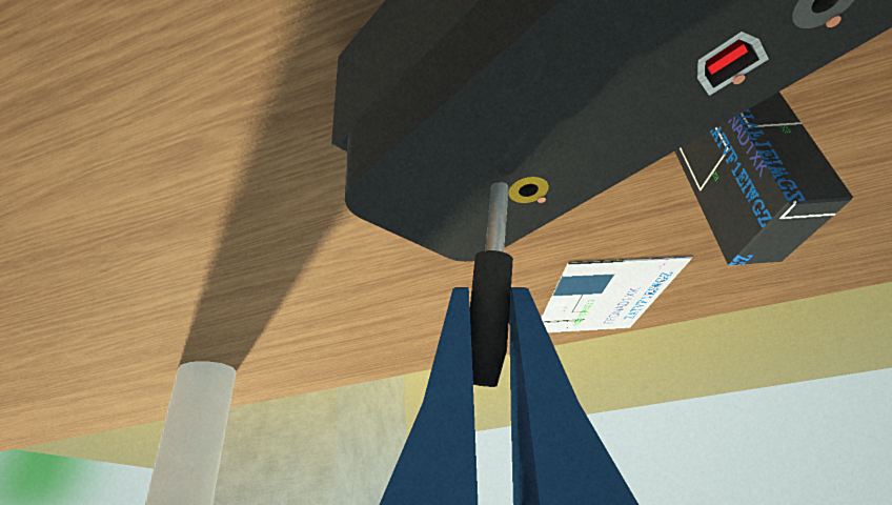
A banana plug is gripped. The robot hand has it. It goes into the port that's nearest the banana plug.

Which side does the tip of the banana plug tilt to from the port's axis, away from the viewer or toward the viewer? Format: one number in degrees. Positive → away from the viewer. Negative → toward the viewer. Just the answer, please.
-7
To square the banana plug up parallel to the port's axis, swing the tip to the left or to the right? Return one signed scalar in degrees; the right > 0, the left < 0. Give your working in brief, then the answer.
Tip at [500, 184]
30 mm back along its center line: [489, 312]
If it were straight, that would be at [521, 303]
The difference has a component of 34.7 px to the left
At about 5.07 px/mm, that's 34.7 / 5.07 = 6.8 mm
Its rear end leans asin(6.8 / 30) = 13° that way, so its tip points to the right
Final answer: -13
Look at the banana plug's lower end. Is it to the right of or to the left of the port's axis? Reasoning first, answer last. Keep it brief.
Tip at [500, 184], port at [528, 190]
Gap along the axis ≈ 2.1 mm
Pushed straight in, it lands at [498, 177]
Its miss has a component of 26.6 px to the left
Scale that way ≈ 4.33 px/mm
Offset = 26.6 / 4.33 = 6.1 mm
Final answer: left
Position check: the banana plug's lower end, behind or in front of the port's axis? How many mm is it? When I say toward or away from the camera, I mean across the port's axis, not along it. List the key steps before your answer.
Tip at [500, 184], port at [528, 190]
Gap along the axis ≈ 2.1 mm
Pushed straight in, it lands at [498, 177]
Its miss has a component of 18.6 px toward the viewer
Scale that way ≈ 2.73 px/mm
Offset = 18.6 / 2.73 = 6.8 mm
Final answer: in front, 6.8 mm
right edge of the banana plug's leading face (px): [506, 184]
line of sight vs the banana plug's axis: 59°
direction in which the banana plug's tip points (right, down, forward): [0.12, -0.92, 0.38]
